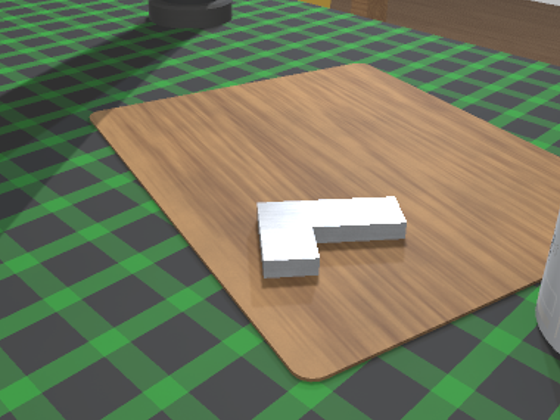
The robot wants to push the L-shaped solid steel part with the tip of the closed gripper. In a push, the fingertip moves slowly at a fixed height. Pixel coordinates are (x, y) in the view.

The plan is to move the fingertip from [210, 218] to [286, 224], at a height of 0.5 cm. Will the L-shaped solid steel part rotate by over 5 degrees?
No
